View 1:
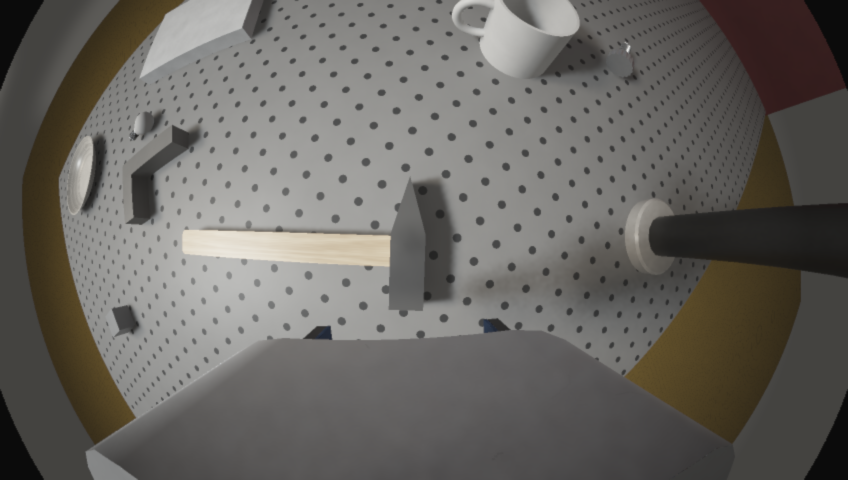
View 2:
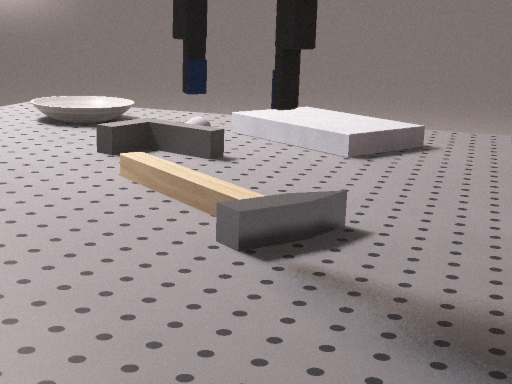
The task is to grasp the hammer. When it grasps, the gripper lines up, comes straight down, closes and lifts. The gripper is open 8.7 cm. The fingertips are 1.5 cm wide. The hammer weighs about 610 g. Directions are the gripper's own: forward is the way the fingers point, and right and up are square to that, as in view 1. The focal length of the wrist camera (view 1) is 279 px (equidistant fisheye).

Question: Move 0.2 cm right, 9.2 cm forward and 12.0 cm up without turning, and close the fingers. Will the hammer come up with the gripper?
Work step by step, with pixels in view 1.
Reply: Open fingertips: [356, 169] and [453, 165]
Their height above the table: 0.9 cm
Way in: clear.
Between the pads: nothing. They close 0.5 cm to the side of it.
Answer: No.
